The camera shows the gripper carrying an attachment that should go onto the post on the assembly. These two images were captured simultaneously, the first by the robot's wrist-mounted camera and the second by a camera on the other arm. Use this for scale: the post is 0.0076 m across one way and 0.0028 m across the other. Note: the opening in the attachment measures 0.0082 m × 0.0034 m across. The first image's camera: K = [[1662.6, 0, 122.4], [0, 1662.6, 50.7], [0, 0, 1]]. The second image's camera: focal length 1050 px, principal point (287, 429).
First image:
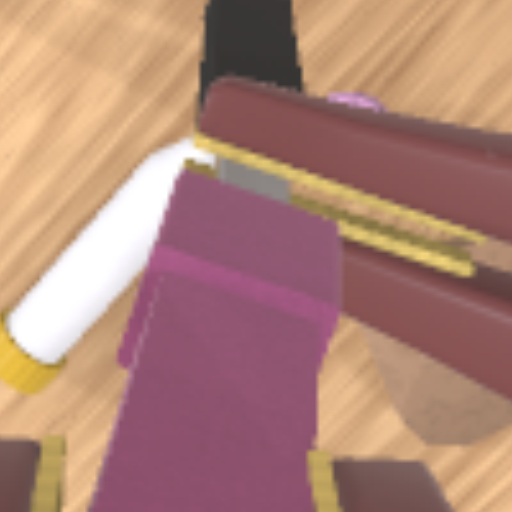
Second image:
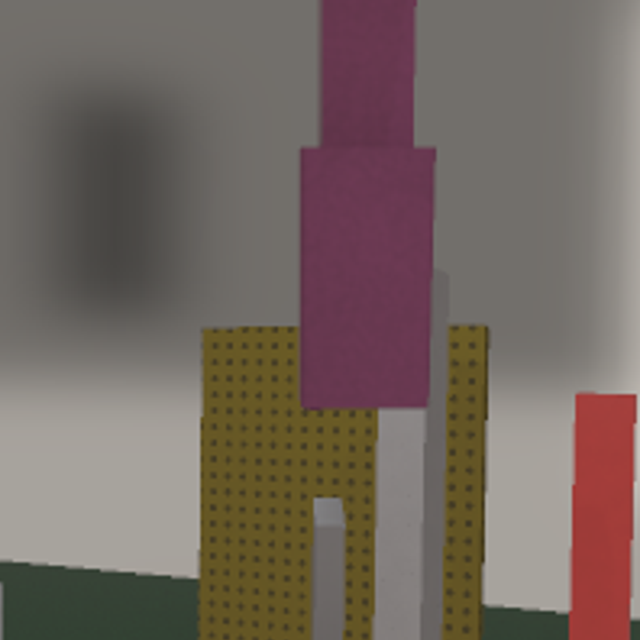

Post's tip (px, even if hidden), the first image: (254, 242)
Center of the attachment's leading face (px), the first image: (241, 247)
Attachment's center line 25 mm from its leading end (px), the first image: (224, 349)
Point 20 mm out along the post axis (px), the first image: (256, 318)
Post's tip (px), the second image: (328, 510)
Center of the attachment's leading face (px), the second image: (358, 393)
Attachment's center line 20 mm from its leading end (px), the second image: (361, 177)
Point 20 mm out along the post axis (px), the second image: (330, 302)
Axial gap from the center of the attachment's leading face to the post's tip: 11 mm
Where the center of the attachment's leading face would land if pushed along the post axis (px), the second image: (356, 502)
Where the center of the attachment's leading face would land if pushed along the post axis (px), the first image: (241, 209)

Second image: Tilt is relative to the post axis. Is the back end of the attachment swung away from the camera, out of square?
Yes

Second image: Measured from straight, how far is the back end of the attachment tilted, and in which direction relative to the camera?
4°, away from the camera

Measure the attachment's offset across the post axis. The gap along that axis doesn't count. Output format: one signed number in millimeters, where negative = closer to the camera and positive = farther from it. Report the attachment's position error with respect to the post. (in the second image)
3

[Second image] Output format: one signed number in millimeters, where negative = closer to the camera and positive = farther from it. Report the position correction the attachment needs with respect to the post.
-3

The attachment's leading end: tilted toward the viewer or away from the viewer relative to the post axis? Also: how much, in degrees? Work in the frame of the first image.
1 degree away

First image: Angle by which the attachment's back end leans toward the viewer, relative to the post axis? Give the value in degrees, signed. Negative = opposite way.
1
